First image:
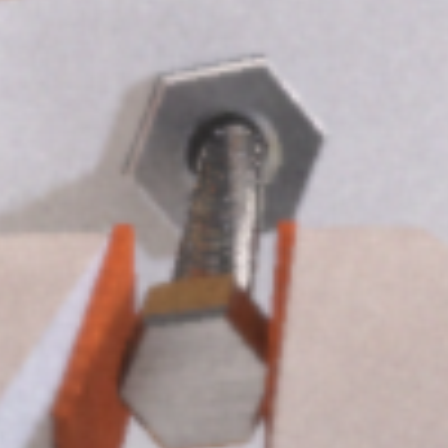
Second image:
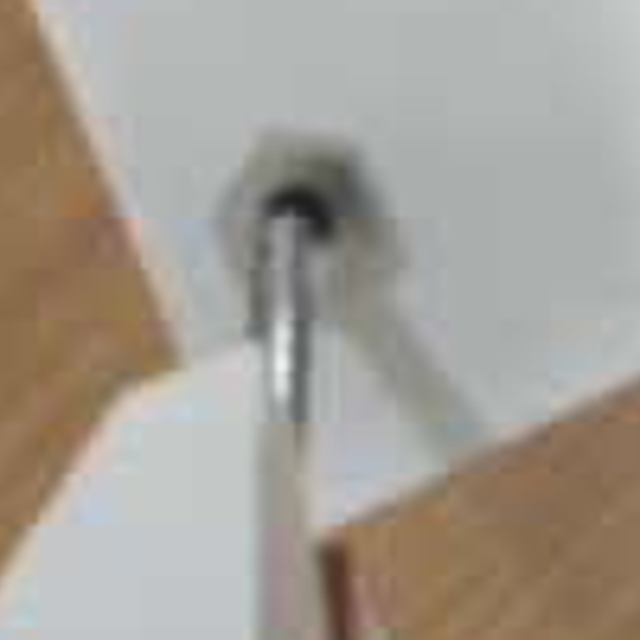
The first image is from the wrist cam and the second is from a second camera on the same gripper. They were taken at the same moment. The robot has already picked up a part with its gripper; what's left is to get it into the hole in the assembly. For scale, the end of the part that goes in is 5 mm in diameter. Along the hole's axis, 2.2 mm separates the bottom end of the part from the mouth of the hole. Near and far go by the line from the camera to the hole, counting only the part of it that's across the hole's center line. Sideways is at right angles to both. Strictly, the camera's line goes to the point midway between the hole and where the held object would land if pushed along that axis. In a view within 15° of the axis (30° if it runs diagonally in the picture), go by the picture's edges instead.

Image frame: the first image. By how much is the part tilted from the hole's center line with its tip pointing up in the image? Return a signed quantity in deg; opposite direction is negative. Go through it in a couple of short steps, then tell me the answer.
Tip at (234,158)
30 mm back along its center line: (204,332)
If it were straight, that would be at (335,287)
The difference has a component of 40.5 px down in the image
At about 17.51 px/mm, that's 40.5 / 17.51 = 2.3 mm
Its tail end leans asin(2.3 / 30) = 4° that way, so its tip points up in the image
So: 4
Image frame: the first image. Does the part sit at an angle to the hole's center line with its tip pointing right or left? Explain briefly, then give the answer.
Tip at (234,158)
30 mm back along its center line: (204,332)
If it were straight, that would be at (335,287)
The difference has a component of 127.4 px left
At about 17.81 px/mm, that's 127.4 / 17.81 = 7.2 mm
Its tail end leans asin(7.2 / 30) = 14° that way, so its tip points right
So: Right
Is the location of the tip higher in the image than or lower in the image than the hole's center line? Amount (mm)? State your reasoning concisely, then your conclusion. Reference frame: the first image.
Tip at (234,158), hole at (229,156)
Gap along the axis ≈ 2.2 mm
Pushed straight in, it lands at (229,151)
Its miss has a component of 4.9 px up in the image
Scale that way ≈ 13.28 px/mm
Offset = 4.9 / 13.28 = 0.4 mm
So: Higher, 0.4 mm
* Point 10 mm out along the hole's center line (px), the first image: (256,191)
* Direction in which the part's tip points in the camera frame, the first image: [0.01, -0.20, 0.98]
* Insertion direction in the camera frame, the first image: [-0.23, -0.12, 0.97]
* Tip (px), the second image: (286,241)
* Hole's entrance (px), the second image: (295,228)
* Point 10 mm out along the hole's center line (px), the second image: (270,286)
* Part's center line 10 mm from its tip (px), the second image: (279,329)
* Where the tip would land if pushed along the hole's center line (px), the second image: (291,229)
